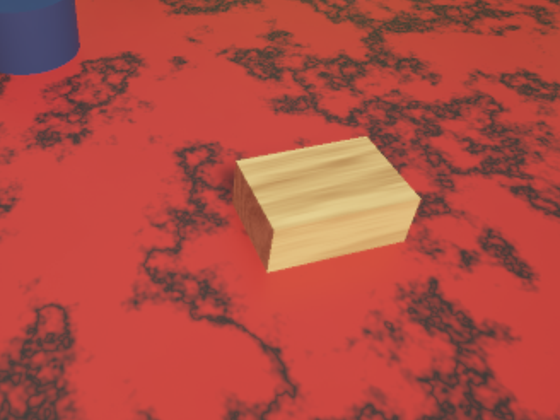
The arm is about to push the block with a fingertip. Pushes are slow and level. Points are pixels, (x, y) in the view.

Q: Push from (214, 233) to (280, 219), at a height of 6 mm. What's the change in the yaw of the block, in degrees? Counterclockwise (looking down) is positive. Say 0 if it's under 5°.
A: 0
